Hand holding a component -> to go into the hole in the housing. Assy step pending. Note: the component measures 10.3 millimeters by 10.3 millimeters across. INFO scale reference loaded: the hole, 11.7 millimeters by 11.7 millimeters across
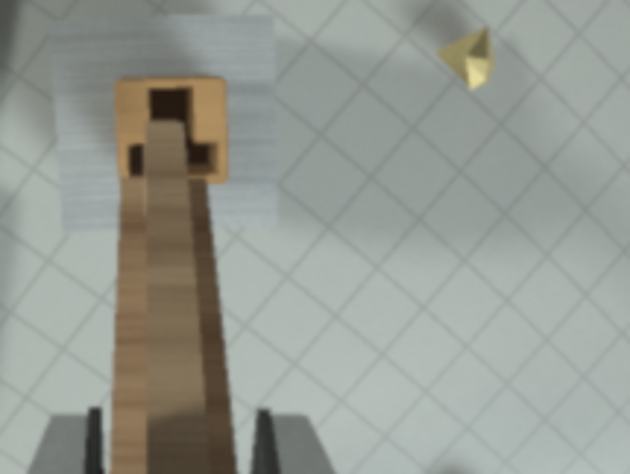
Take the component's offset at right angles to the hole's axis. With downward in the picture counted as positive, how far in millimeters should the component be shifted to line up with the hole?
-2.8 mm
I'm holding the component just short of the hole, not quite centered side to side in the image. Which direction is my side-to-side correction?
Rightward.
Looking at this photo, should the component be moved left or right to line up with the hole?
It should be moved right.
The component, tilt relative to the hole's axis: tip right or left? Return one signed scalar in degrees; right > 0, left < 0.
1
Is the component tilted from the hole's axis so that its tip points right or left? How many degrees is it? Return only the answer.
right, 1 deg
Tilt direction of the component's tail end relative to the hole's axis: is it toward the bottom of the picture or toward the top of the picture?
down
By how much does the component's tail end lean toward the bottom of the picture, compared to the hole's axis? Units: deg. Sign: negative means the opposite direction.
21
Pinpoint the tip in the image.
(163, 160)
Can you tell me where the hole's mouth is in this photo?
(172, 131)
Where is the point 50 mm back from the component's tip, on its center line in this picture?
(174, 443)
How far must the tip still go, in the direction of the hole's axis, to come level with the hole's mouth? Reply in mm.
Unclear from nearly end-on: about 7 to 21 mm. A look from the side would help.
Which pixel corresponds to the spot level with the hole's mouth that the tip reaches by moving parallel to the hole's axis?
(161, 152)
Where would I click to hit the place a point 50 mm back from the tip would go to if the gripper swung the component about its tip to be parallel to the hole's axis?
(185, 224)
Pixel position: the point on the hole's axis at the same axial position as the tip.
(175, 136)
